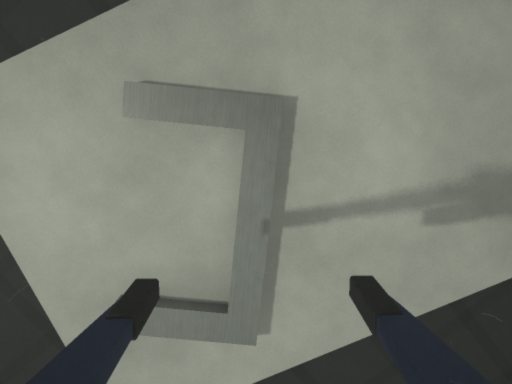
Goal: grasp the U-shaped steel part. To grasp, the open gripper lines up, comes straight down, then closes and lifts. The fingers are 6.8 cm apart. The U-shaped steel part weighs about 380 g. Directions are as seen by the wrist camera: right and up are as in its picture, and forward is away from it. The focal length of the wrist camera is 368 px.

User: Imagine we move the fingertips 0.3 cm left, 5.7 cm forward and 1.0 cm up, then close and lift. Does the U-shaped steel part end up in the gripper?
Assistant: No.
